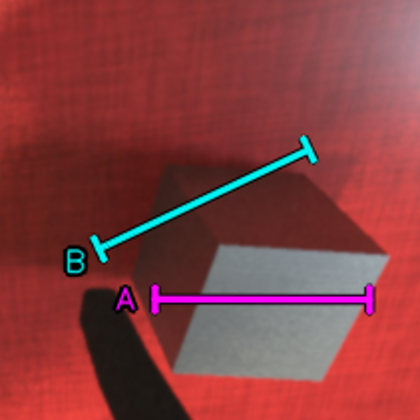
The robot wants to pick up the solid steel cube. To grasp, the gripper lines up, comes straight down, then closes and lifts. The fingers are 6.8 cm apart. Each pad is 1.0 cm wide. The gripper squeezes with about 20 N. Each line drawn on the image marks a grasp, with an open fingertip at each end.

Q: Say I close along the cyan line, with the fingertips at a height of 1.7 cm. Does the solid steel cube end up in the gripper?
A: No.
